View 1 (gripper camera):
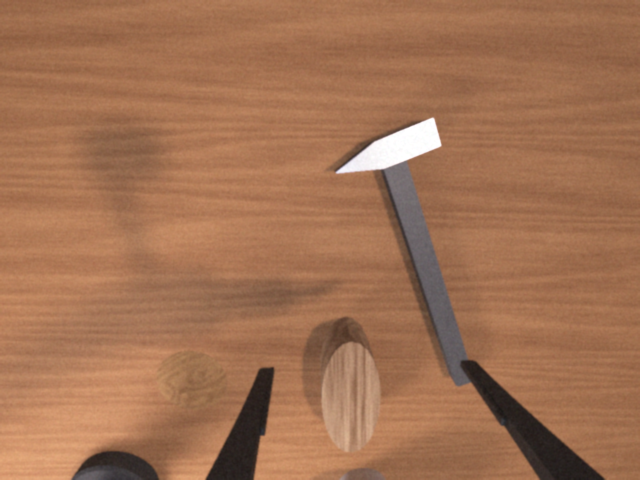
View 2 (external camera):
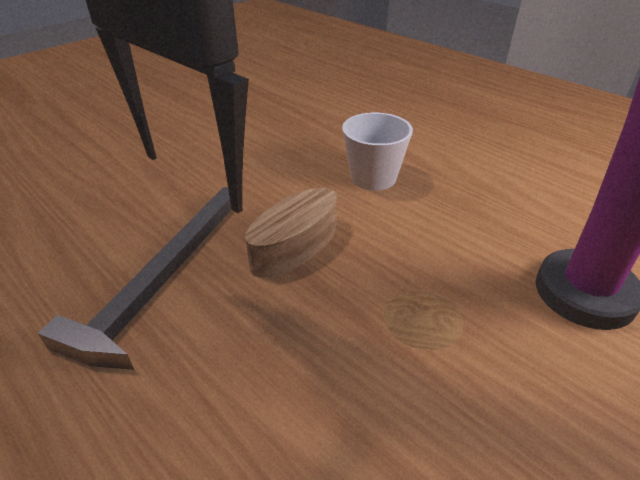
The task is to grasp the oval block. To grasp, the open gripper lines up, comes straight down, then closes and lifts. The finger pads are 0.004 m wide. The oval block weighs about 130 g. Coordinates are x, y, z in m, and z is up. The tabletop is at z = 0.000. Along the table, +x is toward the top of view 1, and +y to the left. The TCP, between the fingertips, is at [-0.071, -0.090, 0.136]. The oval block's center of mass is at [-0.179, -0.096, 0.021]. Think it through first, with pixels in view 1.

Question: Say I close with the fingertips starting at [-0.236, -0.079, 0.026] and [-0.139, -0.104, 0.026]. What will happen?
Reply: Open fingertips: [331, 435] and [358, 350]
Their height above the table: 0.026 m
Way in: a finger hits the oval block at [363, 360].
Answer: A finger hits the oval block on the way in.
